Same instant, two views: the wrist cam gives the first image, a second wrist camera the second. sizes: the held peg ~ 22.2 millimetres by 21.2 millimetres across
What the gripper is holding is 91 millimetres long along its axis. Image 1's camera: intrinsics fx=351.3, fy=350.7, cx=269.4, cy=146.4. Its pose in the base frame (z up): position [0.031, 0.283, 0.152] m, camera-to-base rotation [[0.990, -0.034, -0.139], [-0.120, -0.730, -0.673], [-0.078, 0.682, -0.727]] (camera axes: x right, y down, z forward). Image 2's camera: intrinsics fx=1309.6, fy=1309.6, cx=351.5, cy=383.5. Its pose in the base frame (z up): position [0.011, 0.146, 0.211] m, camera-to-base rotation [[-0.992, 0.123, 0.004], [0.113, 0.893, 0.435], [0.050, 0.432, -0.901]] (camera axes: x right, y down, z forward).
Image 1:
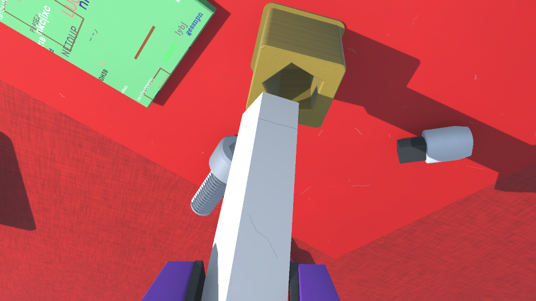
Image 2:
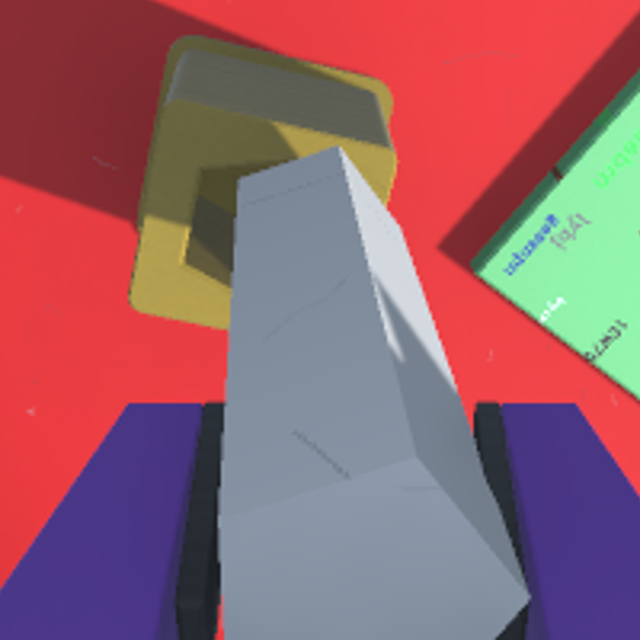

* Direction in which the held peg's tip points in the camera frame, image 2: [-0.07, -0.39, 0.92]
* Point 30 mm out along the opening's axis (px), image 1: [290, 142]
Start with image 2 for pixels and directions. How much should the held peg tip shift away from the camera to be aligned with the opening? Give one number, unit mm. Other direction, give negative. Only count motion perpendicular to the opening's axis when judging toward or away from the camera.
+4.3
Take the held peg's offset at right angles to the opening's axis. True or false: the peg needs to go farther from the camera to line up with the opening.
True
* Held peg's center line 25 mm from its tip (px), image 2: [319, 290]
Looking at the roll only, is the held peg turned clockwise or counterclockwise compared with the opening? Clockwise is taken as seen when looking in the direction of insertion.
Counterclockwise
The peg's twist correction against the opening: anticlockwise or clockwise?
The twist correction is clockwise.
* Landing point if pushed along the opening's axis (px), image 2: [310, 203]
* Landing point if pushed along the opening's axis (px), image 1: [275, 98]
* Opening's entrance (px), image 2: [260, 232]
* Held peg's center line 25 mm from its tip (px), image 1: [266, 165]
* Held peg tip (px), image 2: [311, 229]
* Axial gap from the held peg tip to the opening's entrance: 11.1 mm
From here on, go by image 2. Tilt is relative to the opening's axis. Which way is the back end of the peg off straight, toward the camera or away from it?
Toward the camera, by 3°.
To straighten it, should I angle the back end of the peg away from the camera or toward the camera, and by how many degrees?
Away from the camera, 3 degrees
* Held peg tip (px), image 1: [273, 115]
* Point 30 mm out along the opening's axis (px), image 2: [256, 314]
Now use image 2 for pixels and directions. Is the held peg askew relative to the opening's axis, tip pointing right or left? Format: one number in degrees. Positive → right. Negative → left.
-1
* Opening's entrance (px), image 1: [293, 90]
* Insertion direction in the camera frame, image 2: [-0.05, -0.43, 0.90]
